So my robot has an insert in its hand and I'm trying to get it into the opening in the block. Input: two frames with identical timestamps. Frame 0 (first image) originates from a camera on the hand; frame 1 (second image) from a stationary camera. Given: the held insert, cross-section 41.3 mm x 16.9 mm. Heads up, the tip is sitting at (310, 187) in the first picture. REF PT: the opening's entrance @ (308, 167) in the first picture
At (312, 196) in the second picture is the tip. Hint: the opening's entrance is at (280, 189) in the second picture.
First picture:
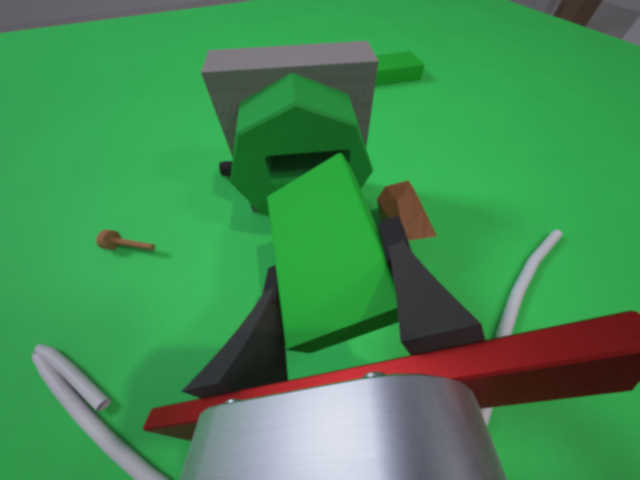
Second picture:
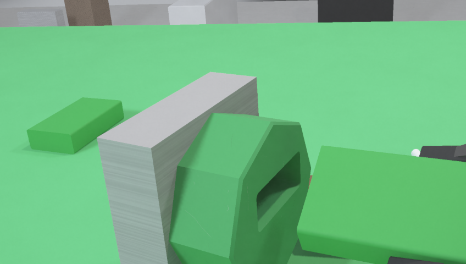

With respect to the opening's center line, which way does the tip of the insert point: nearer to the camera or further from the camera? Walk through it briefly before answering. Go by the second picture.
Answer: If it were straight, the insert would be seen about 71° from end-on
It's seen about 76° from end-on
Its tail end leans 76 - 71 = 5° further from the camera, so its tip points nearer to the camera
Answer: Nearer

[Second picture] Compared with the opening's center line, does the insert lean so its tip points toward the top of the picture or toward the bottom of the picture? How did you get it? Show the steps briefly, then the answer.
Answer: Tip at (312, 196)
50 mm back along its center line: (443, 216)
If it were straight, that would be at (441, 223)
The difference has a component of 7.4 px toward the top of the picture
At about 2.74 px/mm, that's 7.4 / 2.74 = 2.7 mm
Its tail end leans asin(2.7 / 50) = 3° that way, so its tip points toward the bottom of the picture
Answer: Down

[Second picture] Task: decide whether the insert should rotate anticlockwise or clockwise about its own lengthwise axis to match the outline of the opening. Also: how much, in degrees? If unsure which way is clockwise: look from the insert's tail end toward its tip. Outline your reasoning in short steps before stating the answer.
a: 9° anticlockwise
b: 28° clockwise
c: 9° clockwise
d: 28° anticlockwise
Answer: Across its tip, its midline runs from (299, 241) to (324, 155)
Matched to the opening, that would run from (297, 223) to (326, 173)
So it's rolled about 28° anticlockwise
Answer: b

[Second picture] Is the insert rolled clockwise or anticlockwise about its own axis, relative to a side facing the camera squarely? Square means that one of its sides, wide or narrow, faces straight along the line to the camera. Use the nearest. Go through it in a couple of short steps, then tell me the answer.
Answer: Across its tip, its midline runs from (299, 241) to (324, 155)
Square to the camera, that would run from (305, 247) to (319, 146)
So it's rolled about 30° clockwise
Answer: Clockwise

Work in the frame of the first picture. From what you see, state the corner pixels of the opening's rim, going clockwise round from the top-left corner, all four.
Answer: (263, 156), (350, 148), (348, 177), (271, 184)

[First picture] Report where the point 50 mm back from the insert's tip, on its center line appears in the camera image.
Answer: (335, 277)

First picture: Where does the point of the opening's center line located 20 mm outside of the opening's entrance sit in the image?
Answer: (312, 195)

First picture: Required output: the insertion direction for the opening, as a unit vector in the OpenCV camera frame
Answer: [-0.11, -0.83, 0.55]

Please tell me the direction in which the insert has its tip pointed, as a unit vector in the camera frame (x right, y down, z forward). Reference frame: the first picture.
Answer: [-0.21, -0.81, 0.54]

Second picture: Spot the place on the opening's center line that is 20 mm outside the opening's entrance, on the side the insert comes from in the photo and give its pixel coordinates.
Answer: (325, 199)

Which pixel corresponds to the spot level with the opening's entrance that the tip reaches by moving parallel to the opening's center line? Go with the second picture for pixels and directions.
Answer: (280, 189)

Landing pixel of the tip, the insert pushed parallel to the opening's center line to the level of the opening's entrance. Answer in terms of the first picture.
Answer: (308, 167)
